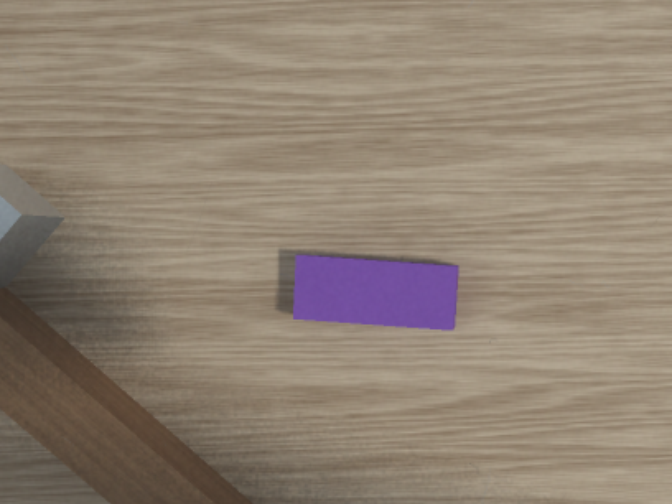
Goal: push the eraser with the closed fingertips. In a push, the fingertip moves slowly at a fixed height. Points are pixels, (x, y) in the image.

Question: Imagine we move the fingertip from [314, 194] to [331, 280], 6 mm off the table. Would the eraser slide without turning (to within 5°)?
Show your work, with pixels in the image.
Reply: In the image, it goes mostly down.
The center of mass is at [377, 291].
The push's line passes left of the center of mass.
Pushing down, left of the center of mass, turns it counterclockwise.
Answer: No.
